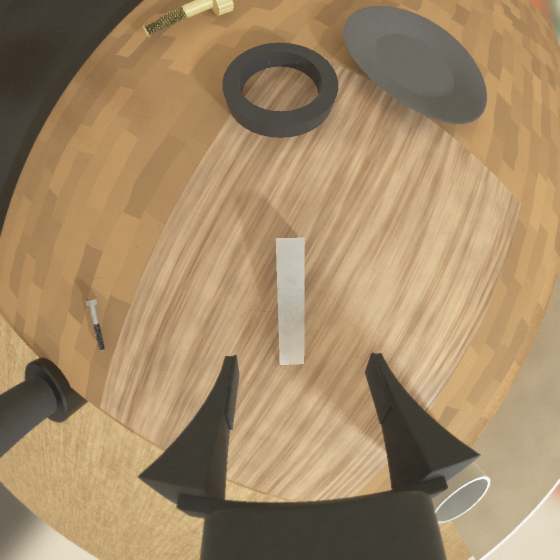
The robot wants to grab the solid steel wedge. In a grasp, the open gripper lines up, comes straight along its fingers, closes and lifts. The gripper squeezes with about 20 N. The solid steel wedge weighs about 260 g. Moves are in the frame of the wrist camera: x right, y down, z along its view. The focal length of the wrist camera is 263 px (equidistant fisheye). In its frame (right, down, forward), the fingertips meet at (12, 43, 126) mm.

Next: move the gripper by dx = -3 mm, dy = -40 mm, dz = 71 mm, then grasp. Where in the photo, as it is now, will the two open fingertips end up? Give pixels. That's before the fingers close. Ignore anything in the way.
(247, 283) and (334, 283)

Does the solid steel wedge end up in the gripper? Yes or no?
No
